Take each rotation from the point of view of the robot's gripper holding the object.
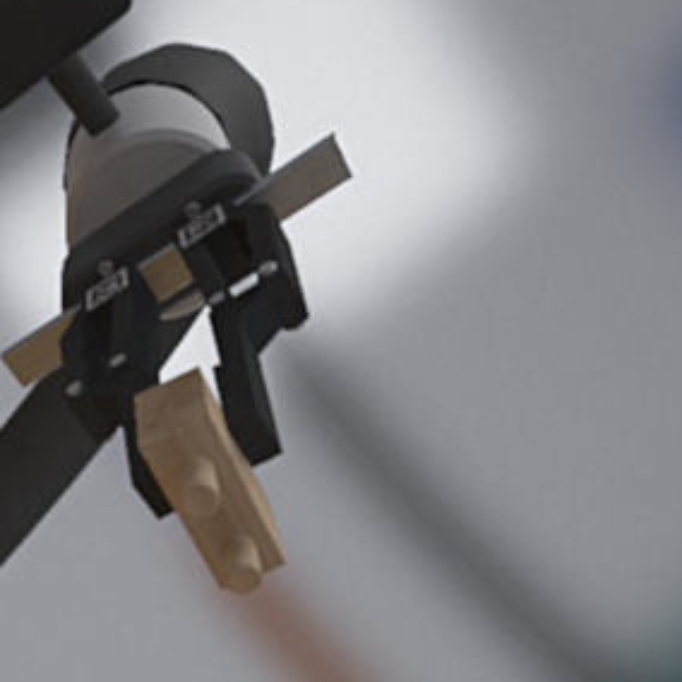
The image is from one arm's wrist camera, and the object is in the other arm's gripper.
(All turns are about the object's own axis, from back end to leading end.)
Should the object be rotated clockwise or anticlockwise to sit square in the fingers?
clockwise
